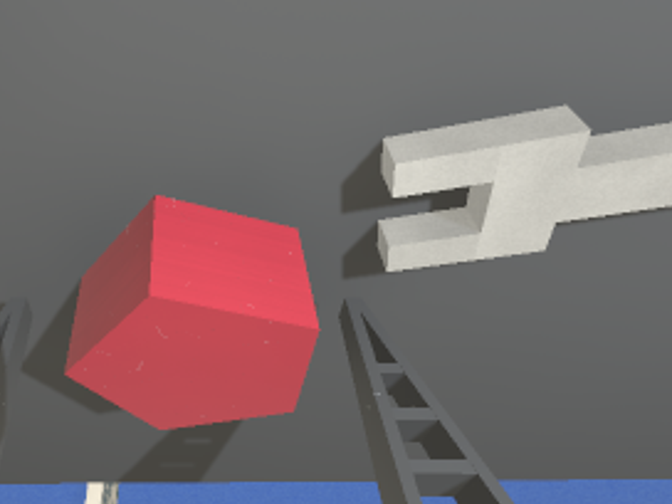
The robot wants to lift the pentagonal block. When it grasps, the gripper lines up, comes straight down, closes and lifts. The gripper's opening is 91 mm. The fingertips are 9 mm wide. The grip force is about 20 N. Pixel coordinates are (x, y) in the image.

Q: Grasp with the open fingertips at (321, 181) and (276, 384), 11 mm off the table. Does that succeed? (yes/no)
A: yes
